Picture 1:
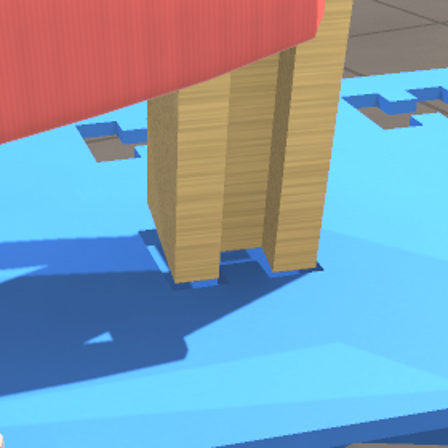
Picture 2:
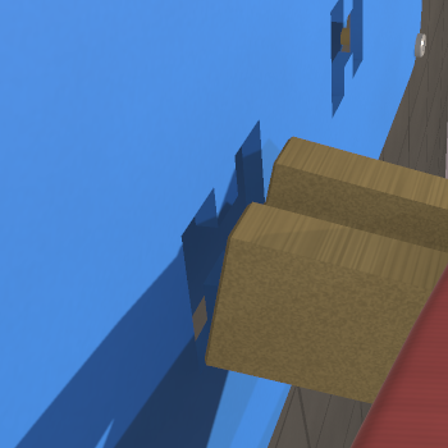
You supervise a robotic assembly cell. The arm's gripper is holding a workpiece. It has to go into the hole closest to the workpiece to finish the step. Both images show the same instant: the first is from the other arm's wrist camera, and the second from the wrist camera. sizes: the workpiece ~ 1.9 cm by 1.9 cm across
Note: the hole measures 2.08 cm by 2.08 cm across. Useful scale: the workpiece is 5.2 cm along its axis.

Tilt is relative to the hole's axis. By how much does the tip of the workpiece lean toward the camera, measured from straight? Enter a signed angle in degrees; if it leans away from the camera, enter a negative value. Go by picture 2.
8°
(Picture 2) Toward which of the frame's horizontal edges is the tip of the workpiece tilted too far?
Toward the top edge
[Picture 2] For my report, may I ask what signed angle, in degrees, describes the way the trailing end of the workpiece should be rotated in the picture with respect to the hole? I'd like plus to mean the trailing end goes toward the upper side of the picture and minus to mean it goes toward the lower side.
+8°
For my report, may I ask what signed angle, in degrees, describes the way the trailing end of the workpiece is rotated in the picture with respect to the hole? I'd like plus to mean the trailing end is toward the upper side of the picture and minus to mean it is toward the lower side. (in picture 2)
-8°
